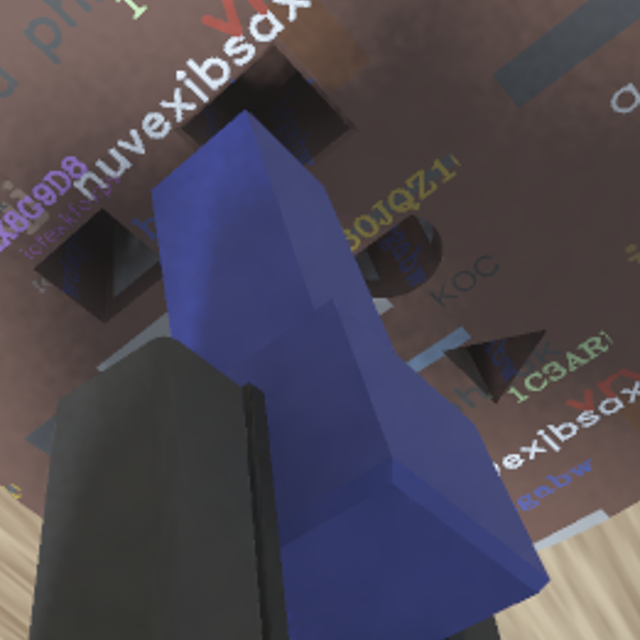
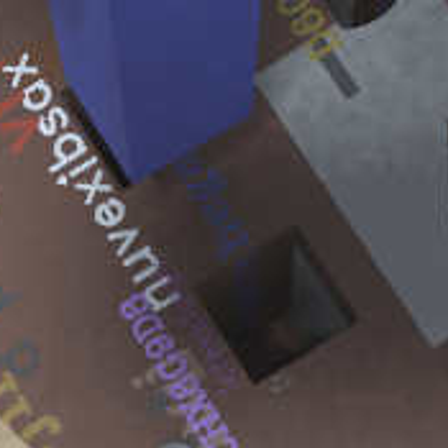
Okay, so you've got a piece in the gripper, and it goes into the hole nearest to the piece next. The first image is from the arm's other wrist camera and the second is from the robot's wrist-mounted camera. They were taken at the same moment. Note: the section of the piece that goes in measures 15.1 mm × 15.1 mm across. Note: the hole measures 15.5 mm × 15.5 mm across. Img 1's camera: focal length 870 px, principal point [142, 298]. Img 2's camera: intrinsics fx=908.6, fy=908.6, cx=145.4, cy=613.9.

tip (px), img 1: [238, 188]
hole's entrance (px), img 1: [266, 130]
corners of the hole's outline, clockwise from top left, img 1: [181, 130], [275, 46], [351, 130], [259, 204]
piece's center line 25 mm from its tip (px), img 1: [275, 320]
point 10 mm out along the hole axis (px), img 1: [278, 166]
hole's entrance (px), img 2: [144, 102]
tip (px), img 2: [157, 95]
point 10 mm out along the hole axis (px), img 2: [133, 43]
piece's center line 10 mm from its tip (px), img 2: [152, 27]
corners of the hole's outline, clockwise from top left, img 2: [58, 87], [167, 16], [233, 116], [122, 188]
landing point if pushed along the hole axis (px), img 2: [165, 141]
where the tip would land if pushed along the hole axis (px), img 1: [230, 156]

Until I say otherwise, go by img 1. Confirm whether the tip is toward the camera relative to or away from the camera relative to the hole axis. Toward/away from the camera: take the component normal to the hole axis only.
away

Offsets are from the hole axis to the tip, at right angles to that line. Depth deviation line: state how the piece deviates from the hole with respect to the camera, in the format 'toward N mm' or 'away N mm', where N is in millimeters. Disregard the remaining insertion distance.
away 2.1 mm

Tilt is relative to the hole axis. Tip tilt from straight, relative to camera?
3.8° toward the camera.

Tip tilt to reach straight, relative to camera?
3.8° away from the camera.

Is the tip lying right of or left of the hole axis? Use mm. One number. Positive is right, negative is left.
-5.4

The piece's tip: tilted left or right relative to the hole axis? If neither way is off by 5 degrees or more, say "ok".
ok

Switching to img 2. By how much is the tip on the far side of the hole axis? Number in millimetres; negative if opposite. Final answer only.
-5.6

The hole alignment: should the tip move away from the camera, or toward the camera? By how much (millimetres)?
5.6 mm away
